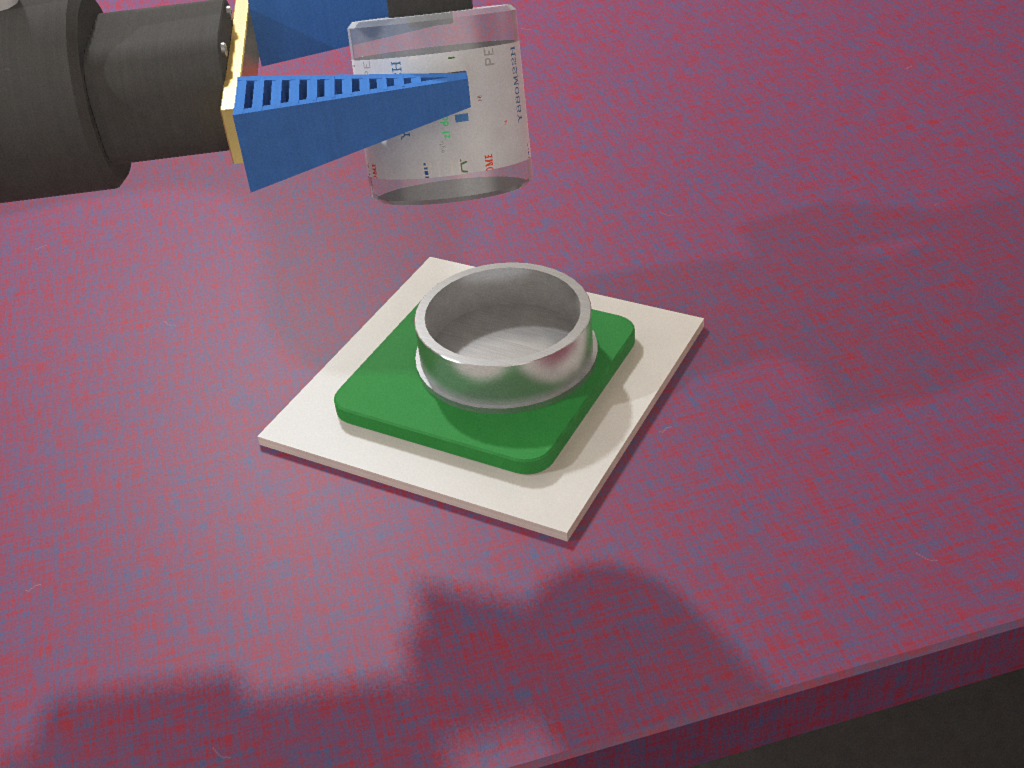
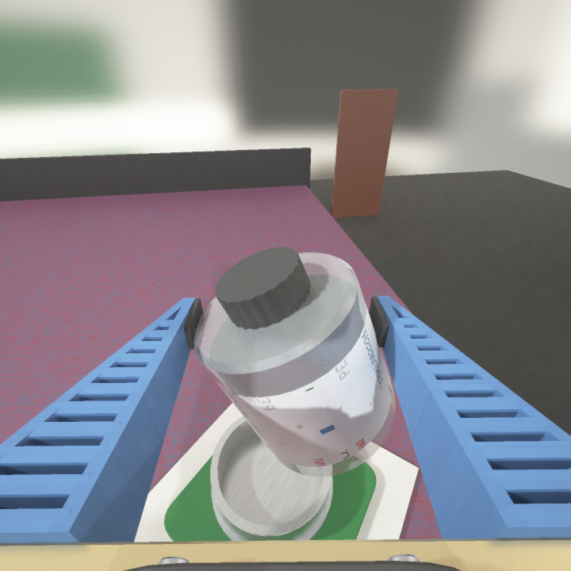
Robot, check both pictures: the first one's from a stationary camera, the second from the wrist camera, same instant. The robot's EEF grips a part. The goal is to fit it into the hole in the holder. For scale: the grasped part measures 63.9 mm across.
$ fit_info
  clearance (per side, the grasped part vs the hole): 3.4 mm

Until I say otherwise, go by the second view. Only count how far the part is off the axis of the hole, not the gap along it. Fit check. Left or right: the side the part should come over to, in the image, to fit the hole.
Left
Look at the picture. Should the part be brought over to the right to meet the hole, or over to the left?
left
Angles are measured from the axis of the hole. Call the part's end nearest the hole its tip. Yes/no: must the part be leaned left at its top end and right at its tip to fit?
no
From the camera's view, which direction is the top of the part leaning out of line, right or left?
Left
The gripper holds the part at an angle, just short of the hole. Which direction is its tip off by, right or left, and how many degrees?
Right, 21 degrees
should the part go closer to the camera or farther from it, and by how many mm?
farther from the camera, 15.3 mm
